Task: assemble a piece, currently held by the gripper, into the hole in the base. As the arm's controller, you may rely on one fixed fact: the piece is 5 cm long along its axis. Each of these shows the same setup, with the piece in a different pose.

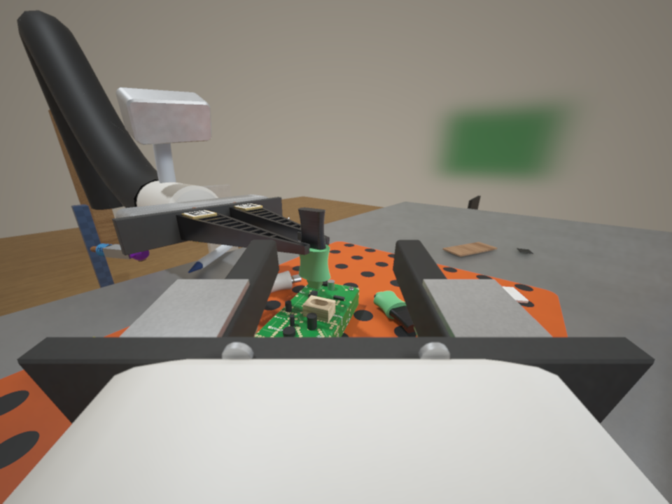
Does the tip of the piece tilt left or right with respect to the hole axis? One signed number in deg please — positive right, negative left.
1
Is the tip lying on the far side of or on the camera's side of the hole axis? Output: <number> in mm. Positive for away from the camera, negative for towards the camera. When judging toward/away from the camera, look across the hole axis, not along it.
-5.8
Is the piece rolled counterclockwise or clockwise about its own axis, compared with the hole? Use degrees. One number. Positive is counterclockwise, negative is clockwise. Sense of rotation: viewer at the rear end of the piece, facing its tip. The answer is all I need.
-8
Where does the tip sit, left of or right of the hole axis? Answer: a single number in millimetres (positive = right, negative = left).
-2.8
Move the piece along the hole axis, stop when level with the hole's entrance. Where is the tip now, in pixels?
(315, 307)
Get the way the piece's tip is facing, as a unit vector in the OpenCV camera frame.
[0.01, 0.93, 0.38]

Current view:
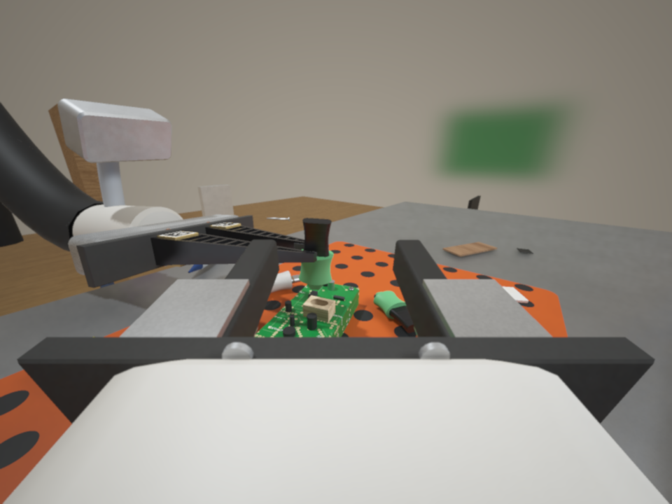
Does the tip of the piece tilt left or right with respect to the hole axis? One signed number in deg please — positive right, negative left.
-2
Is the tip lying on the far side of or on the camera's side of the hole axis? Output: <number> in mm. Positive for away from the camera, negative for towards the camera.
3.2
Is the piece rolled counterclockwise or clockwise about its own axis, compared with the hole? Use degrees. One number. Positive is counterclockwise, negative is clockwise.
21
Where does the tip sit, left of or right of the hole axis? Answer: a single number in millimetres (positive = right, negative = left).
-2.8
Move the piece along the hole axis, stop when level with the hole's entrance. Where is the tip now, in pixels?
(315, 299)
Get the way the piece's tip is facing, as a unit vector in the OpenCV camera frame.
[-0.07, 0.85, 0.53]

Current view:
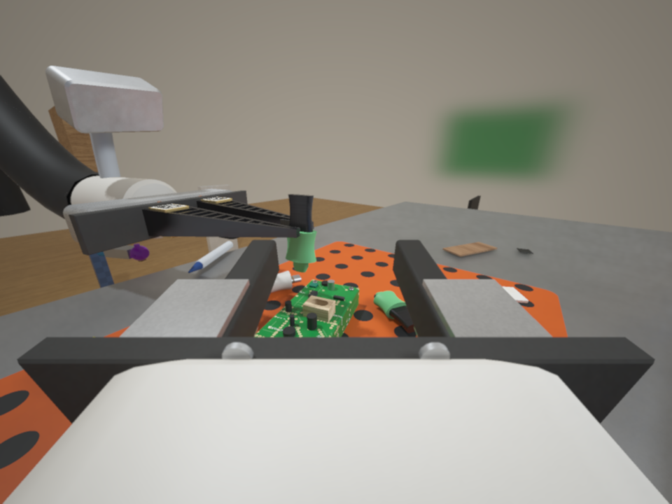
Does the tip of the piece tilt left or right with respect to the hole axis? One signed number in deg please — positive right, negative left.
-2
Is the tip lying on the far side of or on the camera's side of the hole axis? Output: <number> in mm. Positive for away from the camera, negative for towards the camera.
6.3
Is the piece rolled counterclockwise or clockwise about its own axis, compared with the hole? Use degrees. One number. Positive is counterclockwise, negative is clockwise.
-2
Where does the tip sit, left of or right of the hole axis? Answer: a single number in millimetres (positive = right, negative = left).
-12.1
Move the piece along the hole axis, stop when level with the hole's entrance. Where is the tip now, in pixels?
(301, 298)
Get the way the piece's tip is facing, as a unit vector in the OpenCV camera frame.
[-0.04, 0.96, 0.28]

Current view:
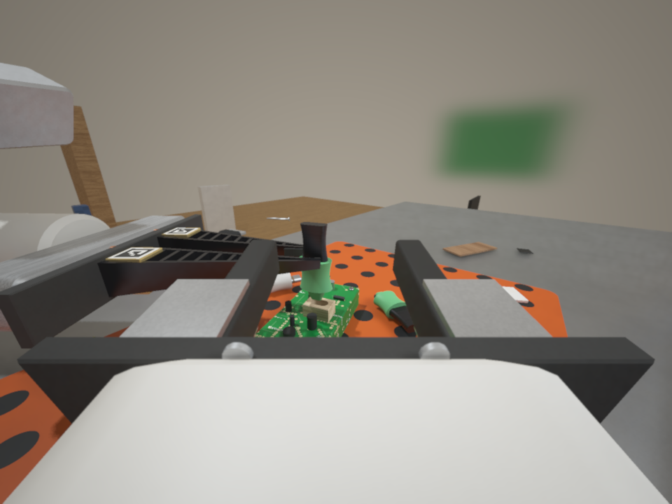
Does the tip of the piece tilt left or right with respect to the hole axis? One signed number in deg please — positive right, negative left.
1
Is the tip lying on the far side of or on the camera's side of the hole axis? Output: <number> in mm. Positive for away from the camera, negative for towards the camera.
-4.9
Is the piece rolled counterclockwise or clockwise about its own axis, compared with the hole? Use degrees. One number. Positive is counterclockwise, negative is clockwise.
-1
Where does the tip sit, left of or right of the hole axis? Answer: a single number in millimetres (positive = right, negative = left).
-1.9
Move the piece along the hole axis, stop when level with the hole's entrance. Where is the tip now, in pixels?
(316, 306)
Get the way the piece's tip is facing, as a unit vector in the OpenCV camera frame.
[0.01, 0.94, 0.35]

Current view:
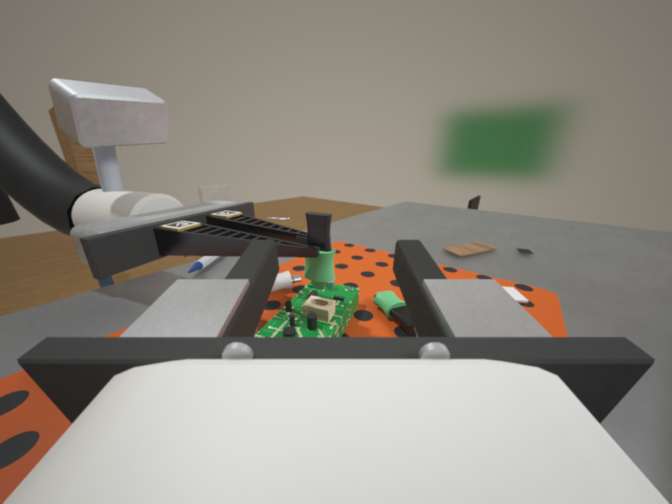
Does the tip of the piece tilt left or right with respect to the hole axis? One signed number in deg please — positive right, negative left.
0
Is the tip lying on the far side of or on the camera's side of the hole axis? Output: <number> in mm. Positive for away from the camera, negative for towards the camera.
0.0
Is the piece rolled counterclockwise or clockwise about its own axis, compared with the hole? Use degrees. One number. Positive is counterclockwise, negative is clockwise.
0
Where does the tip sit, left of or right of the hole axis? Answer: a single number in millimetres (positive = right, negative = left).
0.0
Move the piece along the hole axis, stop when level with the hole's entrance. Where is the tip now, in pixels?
(319, 302)
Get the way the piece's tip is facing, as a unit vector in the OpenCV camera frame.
[-0.02, 0.94, 0.35]

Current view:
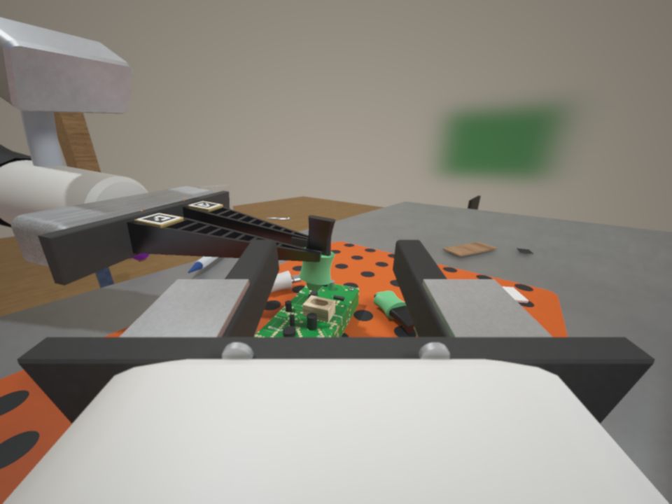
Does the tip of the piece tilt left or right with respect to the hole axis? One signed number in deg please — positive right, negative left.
-7
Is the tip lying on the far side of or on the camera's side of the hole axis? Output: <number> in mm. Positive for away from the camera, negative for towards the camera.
2.1
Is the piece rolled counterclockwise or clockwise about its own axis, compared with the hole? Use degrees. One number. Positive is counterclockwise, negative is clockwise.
11
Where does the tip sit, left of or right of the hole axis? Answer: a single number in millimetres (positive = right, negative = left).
-3.7
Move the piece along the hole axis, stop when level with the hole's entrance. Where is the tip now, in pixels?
(313, 300)
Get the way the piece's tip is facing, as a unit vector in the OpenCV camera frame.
[-0.13, 0.91, 0.39]

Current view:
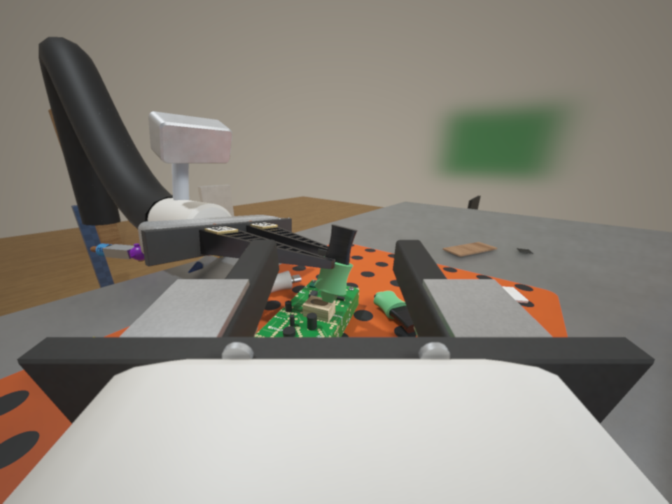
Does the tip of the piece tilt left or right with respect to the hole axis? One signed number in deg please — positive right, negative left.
-12
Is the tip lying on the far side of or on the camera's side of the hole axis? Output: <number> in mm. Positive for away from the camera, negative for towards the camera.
-4.1
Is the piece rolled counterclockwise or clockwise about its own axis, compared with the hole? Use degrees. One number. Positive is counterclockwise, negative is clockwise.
7
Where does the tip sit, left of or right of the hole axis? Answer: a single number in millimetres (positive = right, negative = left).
5.4
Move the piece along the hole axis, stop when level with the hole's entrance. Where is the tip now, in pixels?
(327, 305)
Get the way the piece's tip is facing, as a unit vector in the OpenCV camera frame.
[-0.22, 0.95, 0.20]

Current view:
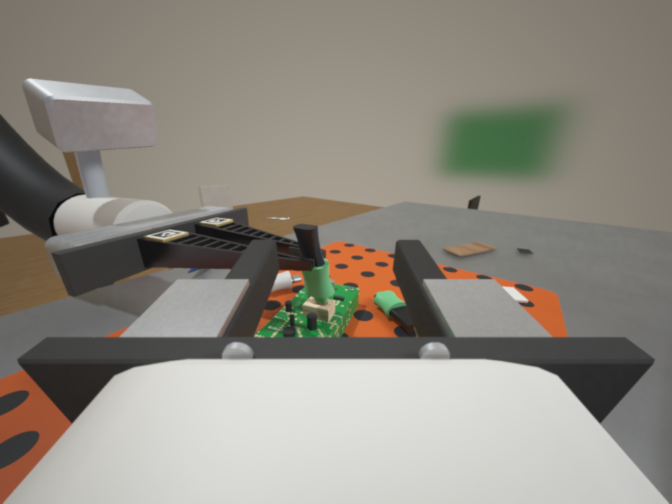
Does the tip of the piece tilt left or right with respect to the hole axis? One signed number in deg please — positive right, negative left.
10
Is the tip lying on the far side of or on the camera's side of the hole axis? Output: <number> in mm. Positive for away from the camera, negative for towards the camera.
-11.7
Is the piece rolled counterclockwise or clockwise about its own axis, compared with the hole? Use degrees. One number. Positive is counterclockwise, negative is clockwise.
-20
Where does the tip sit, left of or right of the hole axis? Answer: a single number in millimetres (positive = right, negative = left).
1.5
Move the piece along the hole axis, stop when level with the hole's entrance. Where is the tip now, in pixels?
(321, 312)
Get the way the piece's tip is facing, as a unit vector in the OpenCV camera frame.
[0.16, 0.90, 0.41]
